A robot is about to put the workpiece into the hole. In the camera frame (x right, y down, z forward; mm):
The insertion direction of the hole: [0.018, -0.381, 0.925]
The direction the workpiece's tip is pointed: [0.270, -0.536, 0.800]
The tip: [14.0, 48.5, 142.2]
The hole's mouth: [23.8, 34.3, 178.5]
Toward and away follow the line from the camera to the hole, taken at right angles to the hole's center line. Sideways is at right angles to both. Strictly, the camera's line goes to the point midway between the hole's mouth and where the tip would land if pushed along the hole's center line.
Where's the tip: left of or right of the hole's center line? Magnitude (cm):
0.88 cm left
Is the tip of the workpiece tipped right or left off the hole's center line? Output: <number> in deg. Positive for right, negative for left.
+16.3
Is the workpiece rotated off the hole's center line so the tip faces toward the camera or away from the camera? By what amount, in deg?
8.8° toward
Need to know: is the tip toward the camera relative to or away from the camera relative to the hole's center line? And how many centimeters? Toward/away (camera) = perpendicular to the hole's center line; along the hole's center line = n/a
0.22 cm toward
